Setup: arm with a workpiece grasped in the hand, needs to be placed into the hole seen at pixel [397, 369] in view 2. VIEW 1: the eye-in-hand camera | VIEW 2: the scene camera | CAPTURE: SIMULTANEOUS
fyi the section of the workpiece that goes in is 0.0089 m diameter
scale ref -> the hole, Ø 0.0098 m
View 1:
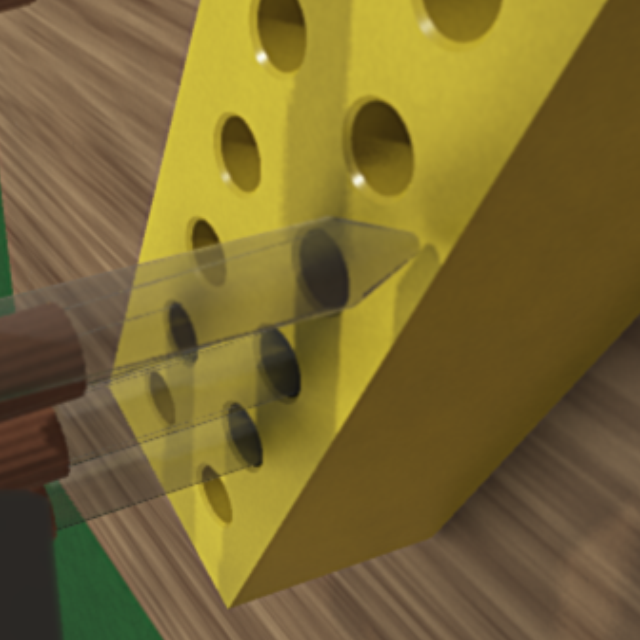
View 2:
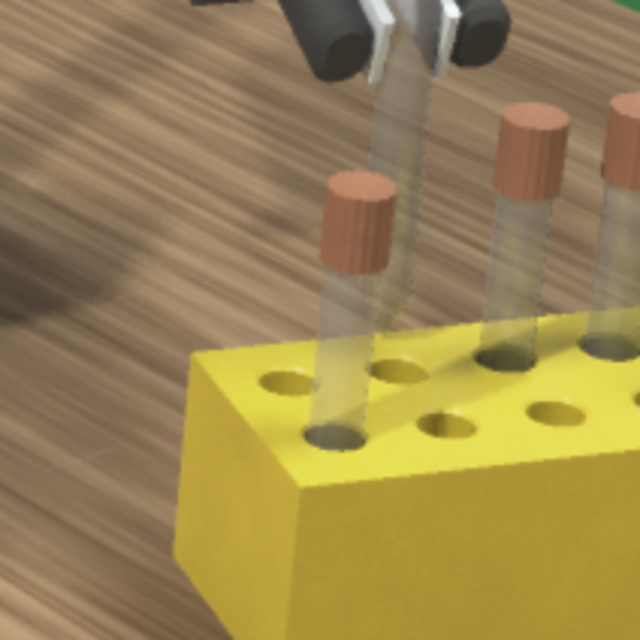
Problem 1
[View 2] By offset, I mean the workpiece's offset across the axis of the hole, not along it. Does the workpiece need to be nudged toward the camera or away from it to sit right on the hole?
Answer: Toward it
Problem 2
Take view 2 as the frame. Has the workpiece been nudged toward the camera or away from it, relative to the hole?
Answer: Away from it
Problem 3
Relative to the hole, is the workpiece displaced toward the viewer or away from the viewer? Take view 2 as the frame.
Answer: Away from the viewer
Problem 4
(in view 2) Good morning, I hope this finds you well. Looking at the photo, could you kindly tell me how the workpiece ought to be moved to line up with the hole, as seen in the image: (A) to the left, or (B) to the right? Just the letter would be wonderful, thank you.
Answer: B
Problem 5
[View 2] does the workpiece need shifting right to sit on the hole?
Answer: yes
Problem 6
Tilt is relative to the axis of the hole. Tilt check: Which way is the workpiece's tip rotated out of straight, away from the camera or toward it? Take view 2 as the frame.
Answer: The tip is rotated 2° away from the camera.
